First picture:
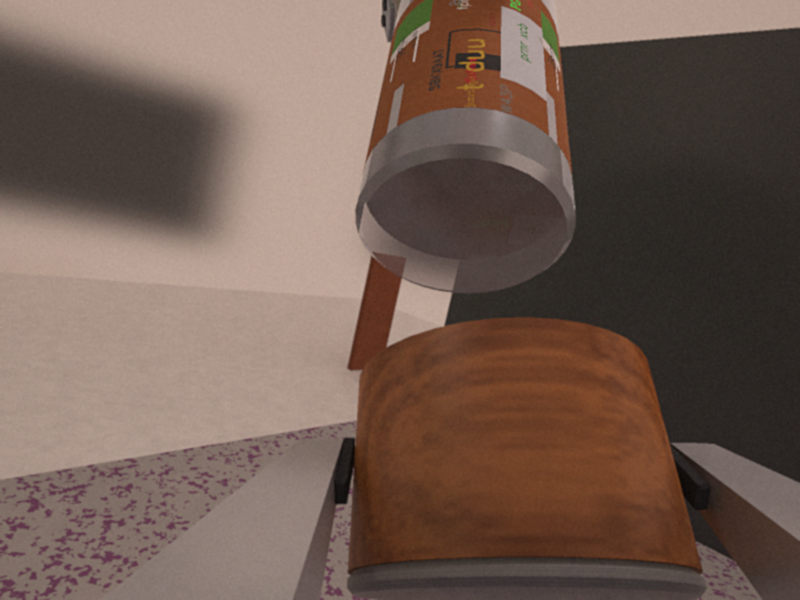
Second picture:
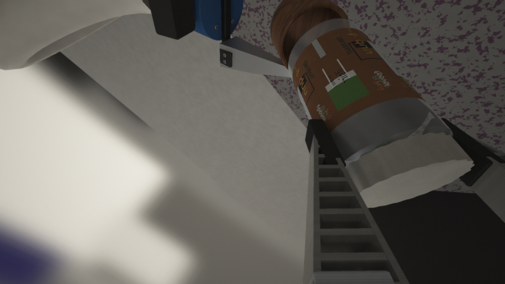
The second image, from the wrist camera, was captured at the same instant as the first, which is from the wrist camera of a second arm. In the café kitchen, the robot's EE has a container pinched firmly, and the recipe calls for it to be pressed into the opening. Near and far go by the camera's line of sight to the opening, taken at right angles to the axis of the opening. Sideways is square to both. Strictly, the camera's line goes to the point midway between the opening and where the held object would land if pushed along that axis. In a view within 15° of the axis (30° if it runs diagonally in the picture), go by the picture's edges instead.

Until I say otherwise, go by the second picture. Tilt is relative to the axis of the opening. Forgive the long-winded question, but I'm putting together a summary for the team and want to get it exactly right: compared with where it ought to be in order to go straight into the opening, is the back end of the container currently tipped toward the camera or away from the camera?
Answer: Away
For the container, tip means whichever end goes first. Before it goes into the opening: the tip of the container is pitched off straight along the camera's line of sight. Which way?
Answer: Toward the lens
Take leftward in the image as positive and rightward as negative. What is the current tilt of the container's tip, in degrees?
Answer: -4°
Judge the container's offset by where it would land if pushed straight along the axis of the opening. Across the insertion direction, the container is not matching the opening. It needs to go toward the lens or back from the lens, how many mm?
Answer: Back from the lens, 11 mm.
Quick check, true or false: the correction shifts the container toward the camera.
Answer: False
